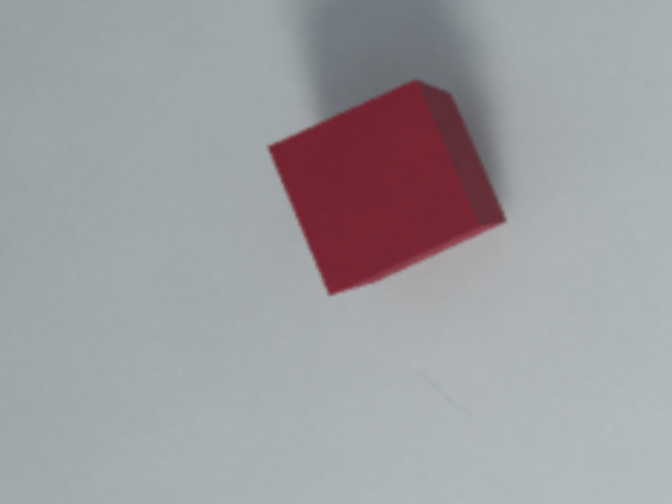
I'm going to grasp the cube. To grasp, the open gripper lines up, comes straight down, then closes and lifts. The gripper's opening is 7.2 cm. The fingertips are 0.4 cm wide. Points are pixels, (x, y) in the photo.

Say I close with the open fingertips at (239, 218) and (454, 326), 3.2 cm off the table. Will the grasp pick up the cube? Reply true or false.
false
